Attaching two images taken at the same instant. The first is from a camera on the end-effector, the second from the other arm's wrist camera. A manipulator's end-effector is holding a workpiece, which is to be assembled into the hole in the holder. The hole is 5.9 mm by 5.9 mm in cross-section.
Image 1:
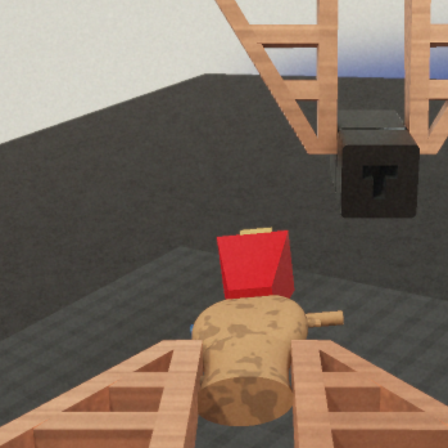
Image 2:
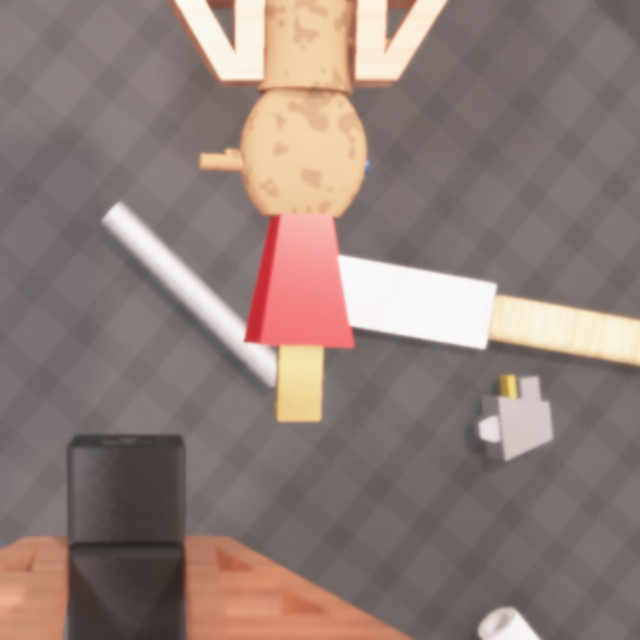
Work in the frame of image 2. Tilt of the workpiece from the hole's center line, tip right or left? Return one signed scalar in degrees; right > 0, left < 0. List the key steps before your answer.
Tip at [293, 418]
50 mm back along its center line: [307, 6]
If it were straight, that would be at [297, 7]
The difference has a component of 10.7 px right
At about 8.34 px/mm, that's 10.7 / 8.34 = 1.3 mm
Its back end leans asin(1.3 / 50) = 1° that way, so its tip points left
Answer: -1
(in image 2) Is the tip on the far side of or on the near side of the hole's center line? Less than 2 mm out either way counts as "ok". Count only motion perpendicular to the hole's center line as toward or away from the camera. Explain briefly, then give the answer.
Image 2: tip at [293, 418], hole at [127, 440]
Image 1: tip at [257, 242], hole at [379, 182]
Let g be the gap along the axis, d the offset away from image 2's camera, and s the offset to the right in image 2
s ≈ 19.6 mm
In image 2 it looks 2.7 mm out along the axis: 0.99 g + 0.12 d - 0.01 s = 2.7
In image 1 it looks 1.7 mm out along the axis: 0.32 g + 0.84 d - 0.43 s = 1.7
Solving: g = 1.5 mm, d = 11.5 mm
Answer: far side
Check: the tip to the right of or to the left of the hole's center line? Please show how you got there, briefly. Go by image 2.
Tip at [293, 418], hole at [127, 440]
Gap along the axis ≈ 1.5 mm
Pushed straight in, it lands at [293, 431]
Its miss has a component of 165.7 px right
Scale that way ≈ 8.44 px/mm
Offset = 165.7 / 8.44 = 19.6 mm
Answer: right
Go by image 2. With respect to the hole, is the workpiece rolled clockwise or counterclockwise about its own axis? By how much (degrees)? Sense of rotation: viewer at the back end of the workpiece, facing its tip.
counterclockwise, 6°
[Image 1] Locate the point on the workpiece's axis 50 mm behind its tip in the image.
[243, 400]
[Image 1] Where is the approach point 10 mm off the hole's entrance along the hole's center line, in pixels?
[387, 201]
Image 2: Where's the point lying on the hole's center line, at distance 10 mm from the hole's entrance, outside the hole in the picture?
[127, 352]
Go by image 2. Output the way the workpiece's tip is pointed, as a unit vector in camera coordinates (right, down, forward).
[-0.03, 1.00, 0.06]
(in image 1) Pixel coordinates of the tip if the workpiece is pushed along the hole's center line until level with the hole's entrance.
[257, 239]
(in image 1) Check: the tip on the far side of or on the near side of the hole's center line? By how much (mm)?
far side, 6.4 mm
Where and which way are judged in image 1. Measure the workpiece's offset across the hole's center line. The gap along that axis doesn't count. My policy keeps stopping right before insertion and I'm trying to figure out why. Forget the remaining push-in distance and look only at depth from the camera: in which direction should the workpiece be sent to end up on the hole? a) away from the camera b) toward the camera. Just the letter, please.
b
